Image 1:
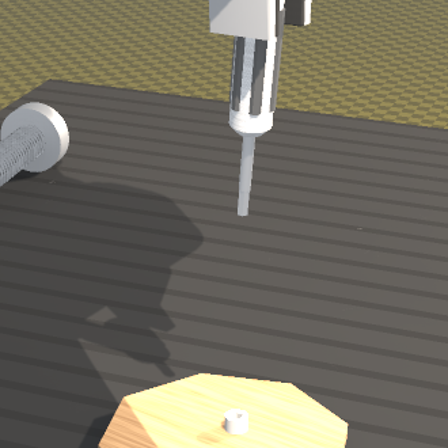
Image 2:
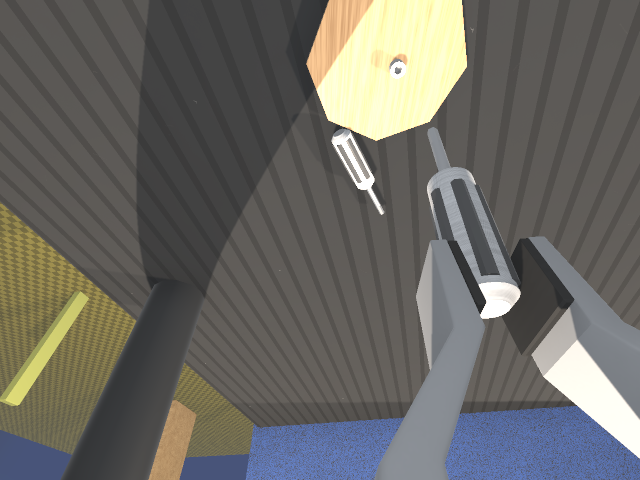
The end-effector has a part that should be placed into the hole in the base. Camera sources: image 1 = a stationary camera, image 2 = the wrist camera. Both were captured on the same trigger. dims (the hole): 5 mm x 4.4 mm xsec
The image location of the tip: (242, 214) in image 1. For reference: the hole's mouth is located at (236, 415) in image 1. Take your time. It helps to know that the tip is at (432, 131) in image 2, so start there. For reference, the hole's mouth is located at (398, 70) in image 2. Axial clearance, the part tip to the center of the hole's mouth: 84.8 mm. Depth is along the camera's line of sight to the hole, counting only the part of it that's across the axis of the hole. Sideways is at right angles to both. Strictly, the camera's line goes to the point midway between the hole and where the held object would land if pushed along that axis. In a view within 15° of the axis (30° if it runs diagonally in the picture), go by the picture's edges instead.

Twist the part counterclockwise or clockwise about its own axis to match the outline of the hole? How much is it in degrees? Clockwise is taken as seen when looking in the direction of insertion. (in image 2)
Hard to tell from this view: probably between 12° clockwise and 19° counterclockwise. A closer look or another angle would help.
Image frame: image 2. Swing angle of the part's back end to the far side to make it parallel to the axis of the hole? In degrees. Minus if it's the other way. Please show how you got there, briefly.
Tip at (432, 131)
50 mm back along its center line: (459, 215)
If it were straight, that would be at (472, 204)
The difference has a component of 5.1 px to the far side
At about 2.38 px/mm, that's 5.1 / 2.38 = 2.1 mm
Its back end leans asin(2.1 / 50) = 2° that way, so its tip points to the near side
So: -2
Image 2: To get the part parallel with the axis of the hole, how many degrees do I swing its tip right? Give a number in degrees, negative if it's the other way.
-5
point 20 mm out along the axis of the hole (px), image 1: (238, 370)
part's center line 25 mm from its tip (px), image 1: (248, 150)
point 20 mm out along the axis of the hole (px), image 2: (404, 80)
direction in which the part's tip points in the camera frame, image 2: [0.06, -0.75, 0.66]
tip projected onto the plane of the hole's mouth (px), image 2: (398, 69)
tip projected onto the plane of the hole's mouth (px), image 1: (236, 415)
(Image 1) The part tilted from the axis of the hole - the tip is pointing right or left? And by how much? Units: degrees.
3° left
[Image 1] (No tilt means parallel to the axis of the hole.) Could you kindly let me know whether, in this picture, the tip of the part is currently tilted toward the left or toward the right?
The tip is tilted toward the left.
